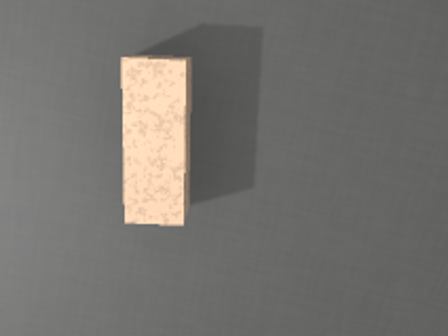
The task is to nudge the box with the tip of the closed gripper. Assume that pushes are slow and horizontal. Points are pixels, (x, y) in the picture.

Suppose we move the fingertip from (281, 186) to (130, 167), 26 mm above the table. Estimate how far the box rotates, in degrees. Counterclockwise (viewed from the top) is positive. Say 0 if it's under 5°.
-47
